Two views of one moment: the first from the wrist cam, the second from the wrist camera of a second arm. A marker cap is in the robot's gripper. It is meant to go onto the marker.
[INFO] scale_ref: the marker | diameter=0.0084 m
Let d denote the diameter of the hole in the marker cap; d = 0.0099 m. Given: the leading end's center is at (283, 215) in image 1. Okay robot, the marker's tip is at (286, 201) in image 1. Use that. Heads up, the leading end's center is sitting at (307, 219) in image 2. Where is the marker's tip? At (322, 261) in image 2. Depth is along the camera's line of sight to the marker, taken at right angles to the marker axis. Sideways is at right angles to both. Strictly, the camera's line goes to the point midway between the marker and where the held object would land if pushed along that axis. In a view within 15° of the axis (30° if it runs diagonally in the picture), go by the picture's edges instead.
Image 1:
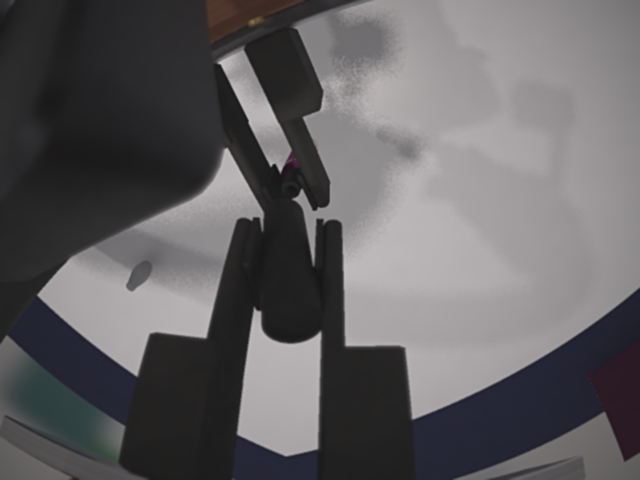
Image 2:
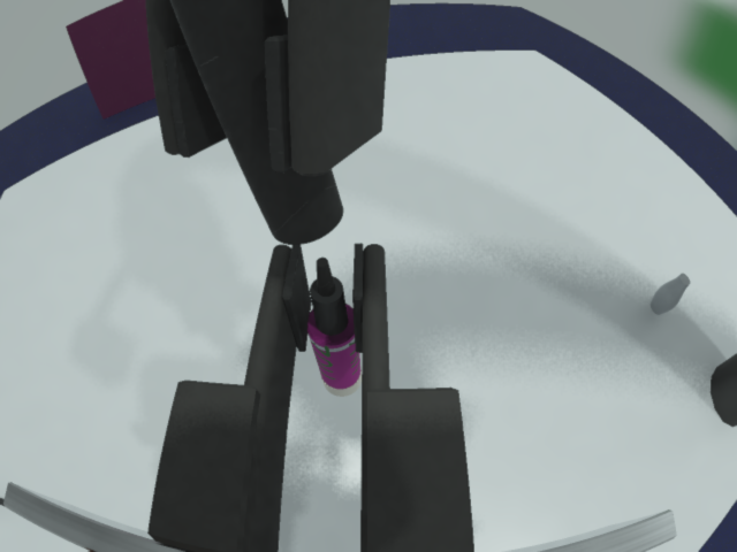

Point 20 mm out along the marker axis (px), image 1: (276, 229)
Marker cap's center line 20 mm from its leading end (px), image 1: (286, 250)
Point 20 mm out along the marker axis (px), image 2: (310, 185)
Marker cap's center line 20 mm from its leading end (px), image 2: (268, 118)
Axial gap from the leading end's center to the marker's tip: 13 mm
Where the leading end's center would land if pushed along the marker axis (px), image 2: (315, 263)
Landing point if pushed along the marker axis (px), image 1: (289, 198)
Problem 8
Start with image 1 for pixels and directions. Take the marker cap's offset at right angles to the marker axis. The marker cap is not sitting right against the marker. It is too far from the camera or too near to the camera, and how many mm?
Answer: Too near to the camera, by 1 mm.
